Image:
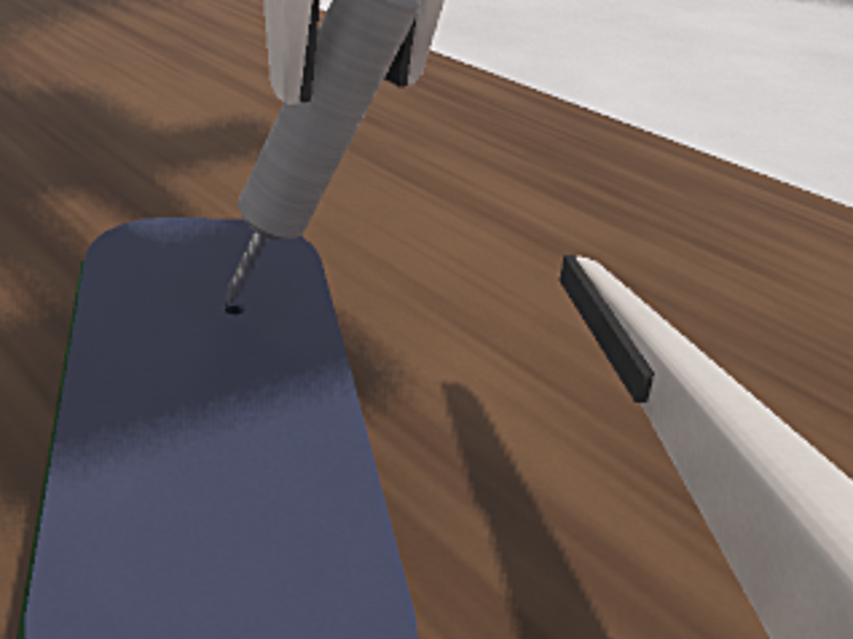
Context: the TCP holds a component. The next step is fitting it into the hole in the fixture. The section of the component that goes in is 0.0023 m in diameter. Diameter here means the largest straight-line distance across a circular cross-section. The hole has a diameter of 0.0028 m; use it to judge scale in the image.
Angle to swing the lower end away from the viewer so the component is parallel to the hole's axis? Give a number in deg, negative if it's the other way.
-1
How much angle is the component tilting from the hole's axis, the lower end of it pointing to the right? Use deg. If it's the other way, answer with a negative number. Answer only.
-19
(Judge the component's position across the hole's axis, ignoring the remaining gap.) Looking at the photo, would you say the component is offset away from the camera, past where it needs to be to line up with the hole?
No
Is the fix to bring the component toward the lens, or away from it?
Away from the lens, 1.5 mm.
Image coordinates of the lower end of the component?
[226, 306]
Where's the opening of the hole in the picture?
[234, 308]
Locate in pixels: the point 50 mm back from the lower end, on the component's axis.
[365, 23]
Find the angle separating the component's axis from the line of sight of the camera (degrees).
57°
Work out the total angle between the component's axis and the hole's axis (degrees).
19°
